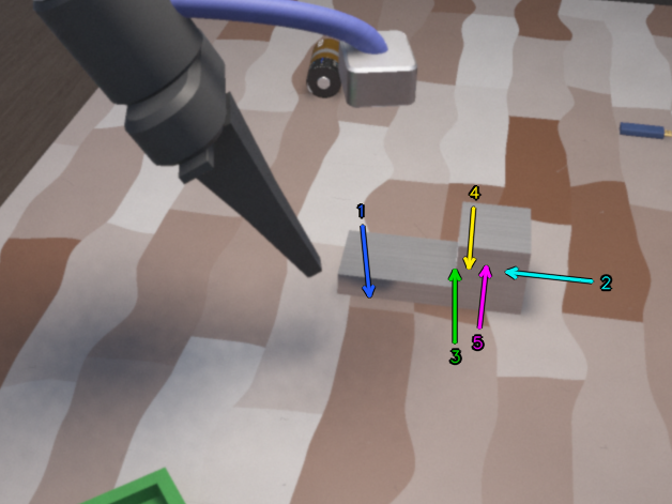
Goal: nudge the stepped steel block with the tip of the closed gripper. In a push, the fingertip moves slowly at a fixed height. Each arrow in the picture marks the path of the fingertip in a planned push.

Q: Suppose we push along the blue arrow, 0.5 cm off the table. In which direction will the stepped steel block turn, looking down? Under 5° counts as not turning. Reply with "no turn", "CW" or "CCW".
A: CCW

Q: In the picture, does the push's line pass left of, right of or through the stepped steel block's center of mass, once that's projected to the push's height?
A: Left of it

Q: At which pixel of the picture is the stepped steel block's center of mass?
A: [457, 261]

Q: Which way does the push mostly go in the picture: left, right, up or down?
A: down
